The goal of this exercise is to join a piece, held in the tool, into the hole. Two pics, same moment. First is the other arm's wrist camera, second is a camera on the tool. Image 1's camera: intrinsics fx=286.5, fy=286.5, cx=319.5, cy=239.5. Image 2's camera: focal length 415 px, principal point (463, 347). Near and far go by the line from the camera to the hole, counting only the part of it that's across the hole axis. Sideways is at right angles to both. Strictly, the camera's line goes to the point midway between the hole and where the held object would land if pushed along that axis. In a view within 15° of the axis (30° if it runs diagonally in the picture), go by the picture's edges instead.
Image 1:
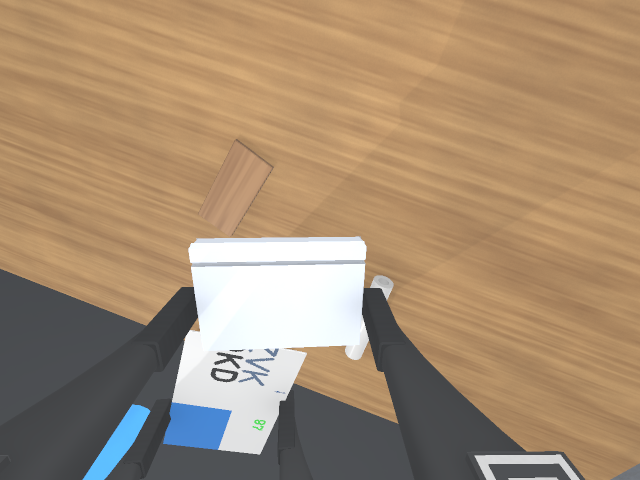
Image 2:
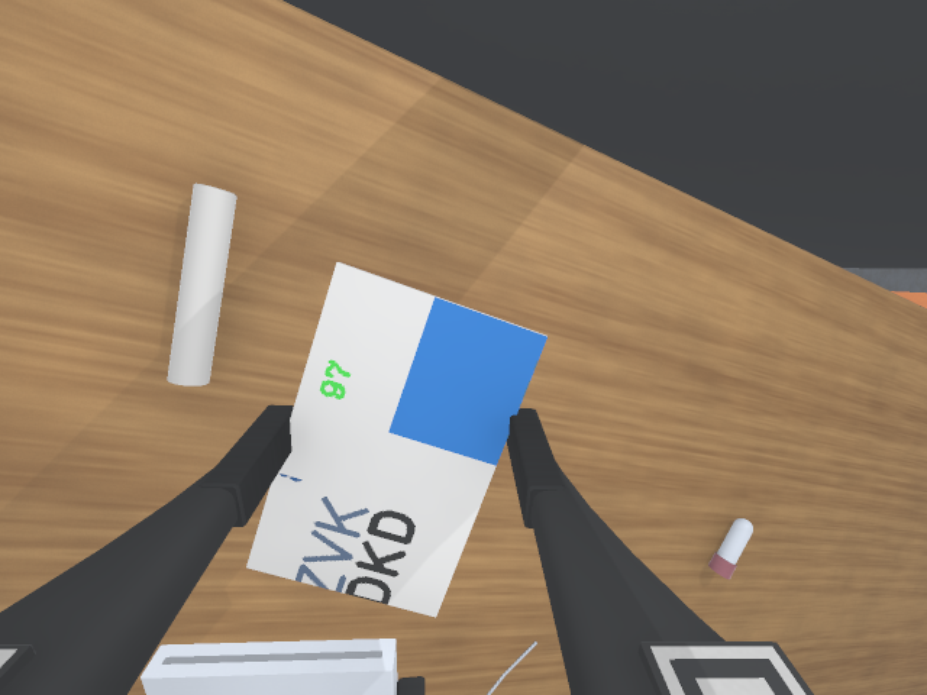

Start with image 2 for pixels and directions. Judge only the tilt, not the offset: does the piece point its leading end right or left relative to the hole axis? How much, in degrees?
20.0 degrees left
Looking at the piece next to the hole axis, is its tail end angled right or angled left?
Right
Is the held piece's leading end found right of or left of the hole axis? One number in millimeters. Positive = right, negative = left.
+18.7
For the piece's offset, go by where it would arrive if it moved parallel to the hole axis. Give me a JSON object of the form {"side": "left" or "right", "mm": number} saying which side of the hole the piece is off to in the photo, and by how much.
{"side": "right", "mm": 18.7}
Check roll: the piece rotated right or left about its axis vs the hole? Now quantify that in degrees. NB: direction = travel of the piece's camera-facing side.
1.4 degrees left
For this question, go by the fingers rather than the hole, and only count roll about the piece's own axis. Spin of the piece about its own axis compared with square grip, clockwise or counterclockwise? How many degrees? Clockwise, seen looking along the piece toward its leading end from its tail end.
1.3 degrees counterclockwise
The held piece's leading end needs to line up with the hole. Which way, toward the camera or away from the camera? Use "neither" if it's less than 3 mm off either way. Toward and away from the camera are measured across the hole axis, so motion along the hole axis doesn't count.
Toward
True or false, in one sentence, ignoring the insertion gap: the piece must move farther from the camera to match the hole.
False, it must not move farther from the camera.
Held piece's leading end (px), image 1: (249, 341)
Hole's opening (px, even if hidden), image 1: (283, 341)
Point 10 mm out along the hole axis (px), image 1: (283, 361)
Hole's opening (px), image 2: (274, 657)
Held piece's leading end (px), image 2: (343, 592)
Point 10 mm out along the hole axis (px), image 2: (269, 629)
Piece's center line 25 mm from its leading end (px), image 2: (370, 515)
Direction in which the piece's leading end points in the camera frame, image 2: [-0.34, 0.93, 0.17]
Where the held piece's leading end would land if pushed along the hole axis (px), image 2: (345, 615)
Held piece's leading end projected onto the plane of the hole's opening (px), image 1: (248, 325)
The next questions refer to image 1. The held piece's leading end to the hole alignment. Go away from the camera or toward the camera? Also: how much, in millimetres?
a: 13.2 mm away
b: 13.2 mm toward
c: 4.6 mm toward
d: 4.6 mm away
b
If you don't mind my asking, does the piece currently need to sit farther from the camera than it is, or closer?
closer
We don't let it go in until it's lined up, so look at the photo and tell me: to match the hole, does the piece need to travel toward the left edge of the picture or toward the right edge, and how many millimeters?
Toward the right edge, 14.0 mm
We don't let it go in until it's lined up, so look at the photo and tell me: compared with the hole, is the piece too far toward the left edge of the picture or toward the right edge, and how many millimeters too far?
Toward the left edge, 14.0 mm
